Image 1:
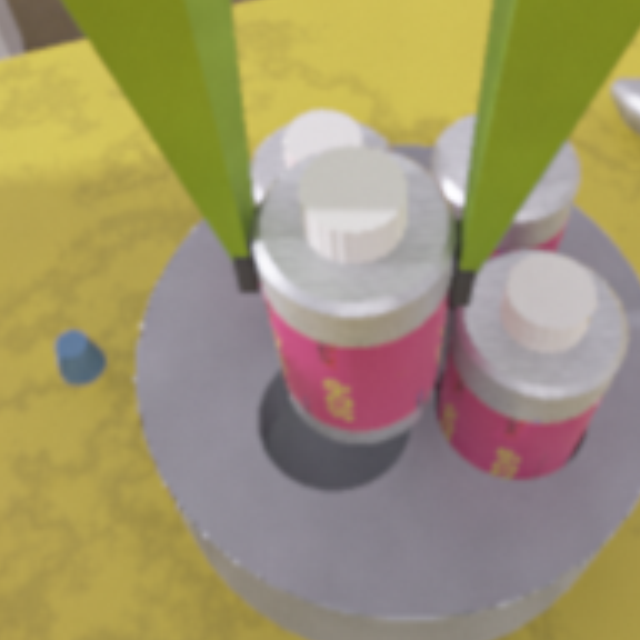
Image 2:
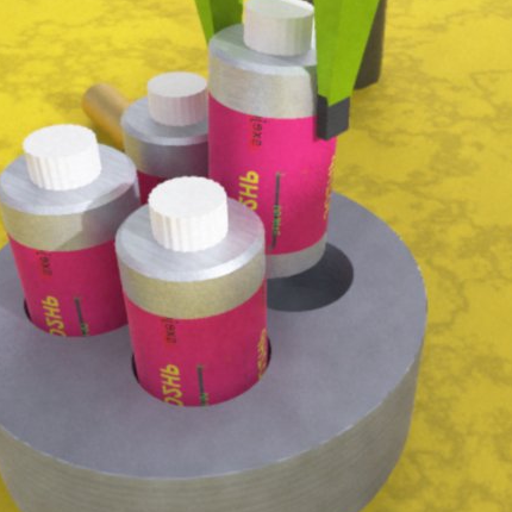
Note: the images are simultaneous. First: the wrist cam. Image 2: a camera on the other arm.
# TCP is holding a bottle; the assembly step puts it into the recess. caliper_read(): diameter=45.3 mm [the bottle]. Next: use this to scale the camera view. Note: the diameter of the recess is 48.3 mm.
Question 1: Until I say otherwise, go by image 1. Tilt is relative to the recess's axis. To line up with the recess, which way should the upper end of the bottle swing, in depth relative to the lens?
Away from the lens
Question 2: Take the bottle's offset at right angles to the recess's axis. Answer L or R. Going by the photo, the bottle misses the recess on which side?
R
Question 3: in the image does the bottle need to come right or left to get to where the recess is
left
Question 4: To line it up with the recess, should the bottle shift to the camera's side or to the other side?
the camera's side
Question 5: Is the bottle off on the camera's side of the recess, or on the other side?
the other side
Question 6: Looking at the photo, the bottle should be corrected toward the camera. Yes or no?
Yes
